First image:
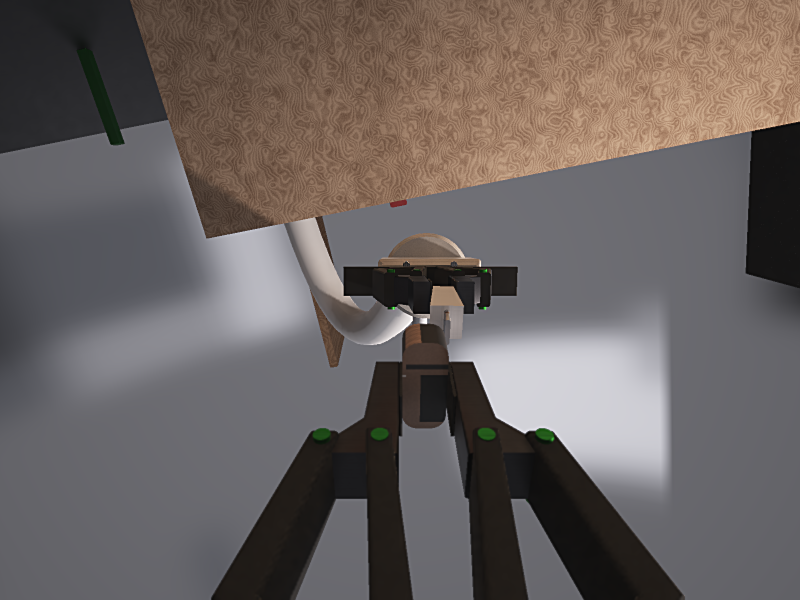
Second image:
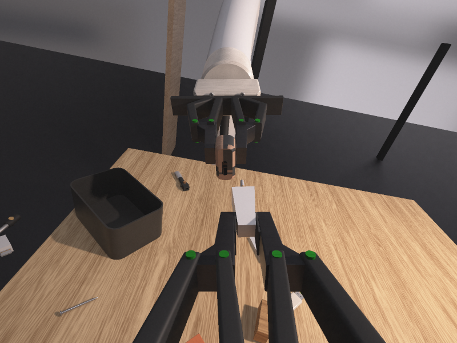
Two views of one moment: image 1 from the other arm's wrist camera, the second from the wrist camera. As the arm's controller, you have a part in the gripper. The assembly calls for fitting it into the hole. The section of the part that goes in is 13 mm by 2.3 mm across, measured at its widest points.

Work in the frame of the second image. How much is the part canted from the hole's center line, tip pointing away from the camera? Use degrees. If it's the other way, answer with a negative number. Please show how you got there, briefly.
If it were straight, the part would be seen about 43° from end-on
It's seen about 43° from end-on
Its back end leans 43 - 43 = 0°
Answer: 0

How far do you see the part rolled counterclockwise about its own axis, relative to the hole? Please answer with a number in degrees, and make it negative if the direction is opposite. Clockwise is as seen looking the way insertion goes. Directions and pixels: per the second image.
0

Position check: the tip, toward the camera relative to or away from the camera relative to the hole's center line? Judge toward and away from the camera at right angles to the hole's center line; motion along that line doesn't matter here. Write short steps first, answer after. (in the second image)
Tip at [241, 186], hole at [224, 168]
Gap along the axis ≈ 24.9 mm
Pushed straight in, it lands at [240, 164]
Its miss has a component of 3.7 px toward the camera
Scale that way ≈ 1.0 px/mm
Offset = 3.7 / 1.0 = 3.7 mm
Answer: Toward

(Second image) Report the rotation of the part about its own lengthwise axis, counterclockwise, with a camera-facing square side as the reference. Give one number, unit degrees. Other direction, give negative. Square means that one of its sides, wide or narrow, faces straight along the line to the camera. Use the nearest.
-6

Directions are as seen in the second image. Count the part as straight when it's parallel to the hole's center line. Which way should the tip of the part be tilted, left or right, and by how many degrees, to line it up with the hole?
Right, 2 degrees

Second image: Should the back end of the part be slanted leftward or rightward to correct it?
It should be slanted leftward.
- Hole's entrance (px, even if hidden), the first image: [421, 355]
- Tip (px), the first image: [447, 332]
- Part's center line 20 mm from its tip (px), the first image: [444, 312]
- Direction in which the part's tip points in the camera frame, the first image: [-0.04, 0.41, -0.91]
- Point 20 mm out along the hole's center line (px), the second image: [224, 185]
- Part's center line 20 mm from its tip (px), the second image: [244, 207]
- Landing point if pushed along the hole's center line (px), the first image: [454, 363]

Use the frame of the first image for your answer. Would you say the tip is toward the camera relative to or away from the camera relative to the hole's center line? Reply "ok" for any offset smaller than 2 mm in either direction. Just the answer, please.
Away

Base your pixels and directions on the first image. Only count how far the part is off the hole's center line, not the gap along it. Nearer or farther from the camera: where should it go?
nearer
